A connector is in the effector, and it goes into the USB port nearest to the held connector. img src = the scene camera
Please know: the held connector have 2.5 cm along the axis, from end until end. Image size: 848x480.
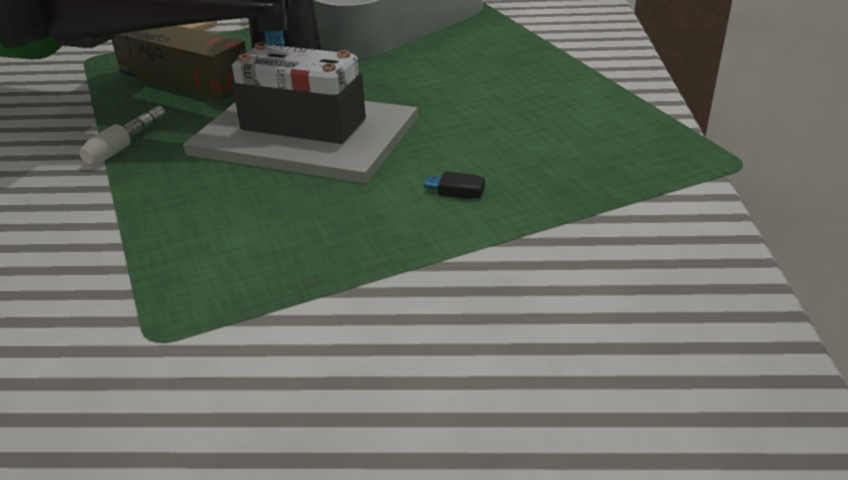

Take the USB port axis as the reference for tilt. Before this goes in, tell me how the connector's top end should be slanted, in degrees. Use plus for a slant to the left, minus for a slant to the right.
+2°
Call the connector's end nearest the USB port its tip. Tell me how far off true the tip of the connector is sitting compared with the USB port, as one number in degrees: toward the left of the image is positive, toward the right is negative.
2°
